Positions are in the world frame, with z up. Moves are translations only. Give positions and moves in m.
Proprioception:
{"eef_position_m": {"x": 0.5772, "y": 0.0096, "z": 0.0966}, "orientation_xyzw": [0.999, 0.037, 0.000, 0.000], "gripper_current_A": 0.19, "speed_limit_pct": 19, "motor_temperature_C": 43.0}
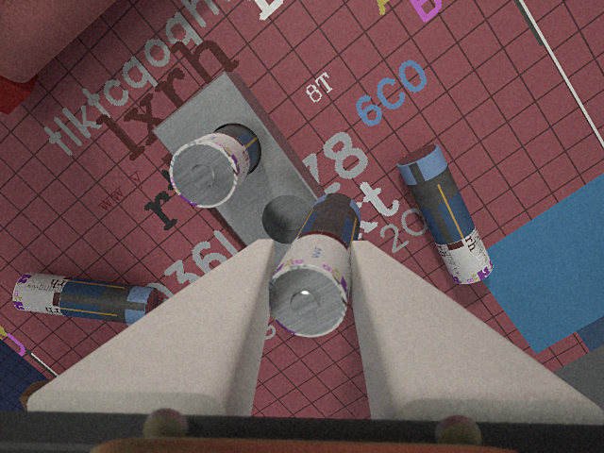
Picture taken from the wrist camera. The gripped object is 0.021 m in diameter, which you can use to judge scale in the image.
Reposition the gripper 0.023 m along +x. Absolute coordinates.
{"x": 0.6002, "y": 0.0096, "z": 0.0966}
